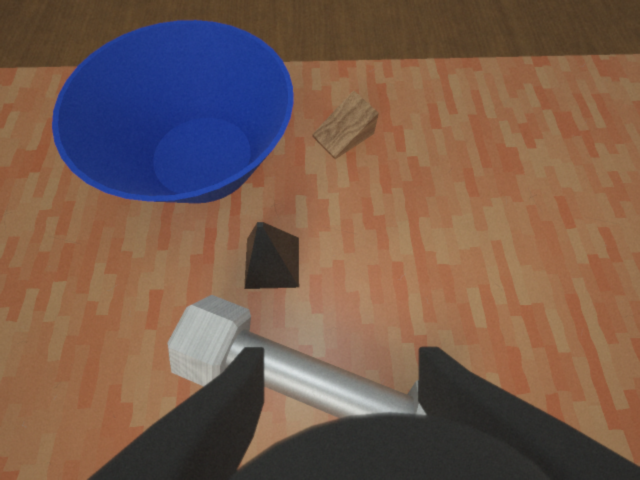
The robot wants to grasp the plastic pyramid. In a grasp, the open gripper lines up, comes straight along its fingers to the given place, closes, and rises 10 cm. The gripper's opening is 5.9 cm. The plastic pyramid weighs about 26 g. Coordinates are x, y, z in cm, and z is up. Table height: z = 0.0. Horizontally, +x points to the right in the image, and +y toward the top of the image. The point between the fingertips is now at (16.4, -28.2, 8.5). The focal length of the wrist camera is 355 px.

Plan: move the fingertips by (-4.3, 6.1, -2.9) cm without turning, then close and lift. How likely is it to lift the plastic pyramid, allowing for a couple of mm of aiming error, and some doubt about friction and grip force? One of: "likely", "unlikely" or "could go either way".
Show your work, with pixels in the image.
Open fingertips: (197, 253) and (309, 254)
Their height above the table: 5.7 cm
Way in: clear.
Between the pads: nothing. They close 0.7 cm short of it.
Answer: unlikely

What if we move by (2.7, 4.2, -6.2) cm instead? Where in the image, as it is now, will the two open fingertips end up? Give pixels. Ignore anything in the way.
(328, 305) and (427, 305)

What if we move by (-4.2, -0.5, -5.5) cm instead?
(196, 391) and (310, 390)
